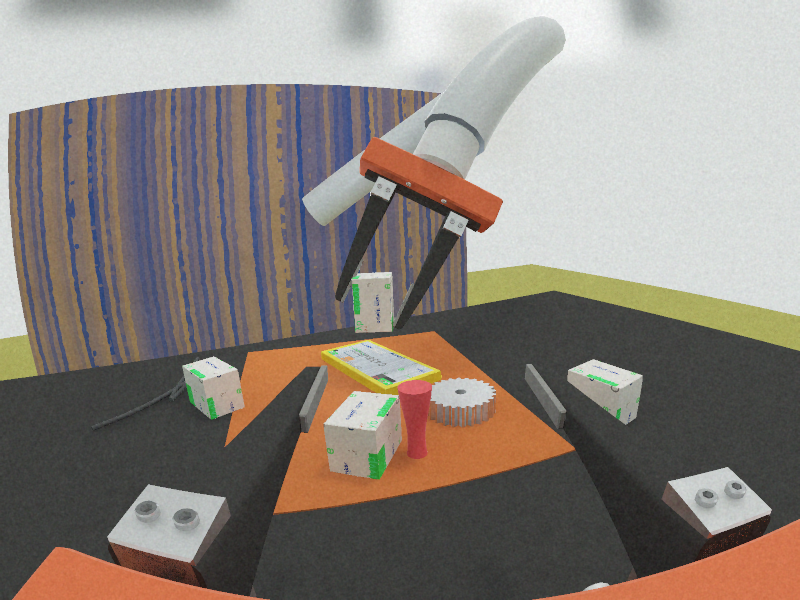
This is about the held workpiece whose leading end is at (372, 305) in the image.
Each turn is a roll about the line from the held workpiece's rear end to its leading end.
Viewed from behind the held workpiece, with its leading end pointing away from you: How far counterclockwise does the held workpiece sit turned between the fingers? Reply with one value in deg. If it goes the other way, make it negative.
-28.4

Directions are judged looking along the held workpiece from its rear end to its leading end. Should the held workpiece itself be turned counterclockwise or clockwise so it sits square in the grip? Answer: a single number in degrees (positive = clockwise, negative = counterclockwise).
-28.4

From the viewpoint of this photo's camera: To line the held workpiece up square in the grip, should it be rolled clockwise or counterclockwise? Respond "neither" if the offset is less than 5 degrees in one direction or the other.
clockwise

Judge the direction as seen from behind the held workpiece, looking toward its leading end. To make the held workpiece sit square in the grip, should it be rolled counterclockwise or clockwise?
counterclockwise

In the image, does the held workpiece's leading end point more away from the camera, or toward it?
toward
